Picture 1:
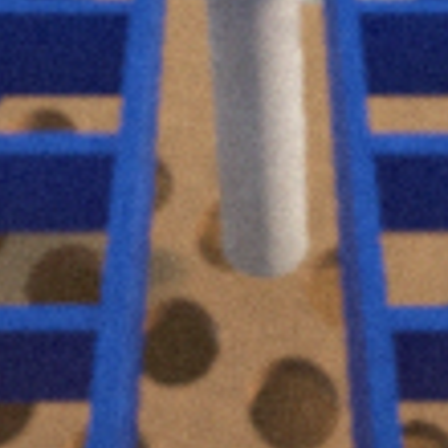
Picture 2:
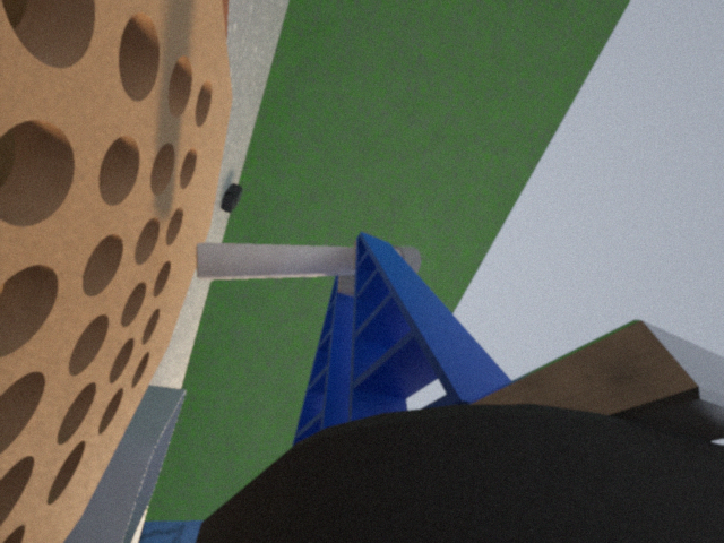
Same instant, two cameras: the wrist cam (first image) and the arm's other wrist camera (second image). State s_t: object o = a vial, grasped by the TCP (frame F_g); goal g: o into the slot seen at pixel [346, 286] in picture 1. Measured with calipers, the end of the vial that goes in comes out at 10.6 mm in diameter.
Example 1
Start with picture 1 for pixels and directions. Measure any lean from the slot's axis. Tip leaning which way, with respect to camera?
Toward the camera.
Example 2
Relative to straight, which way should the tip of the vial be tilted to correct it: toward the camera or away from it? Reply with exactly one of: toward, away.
away
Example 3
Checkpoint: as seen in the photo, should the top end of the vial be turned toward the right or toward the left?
right
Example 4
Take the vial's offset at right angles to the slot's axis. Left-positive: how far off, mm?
11 mm
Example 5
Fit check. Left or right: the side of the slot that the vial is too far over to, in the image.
Left
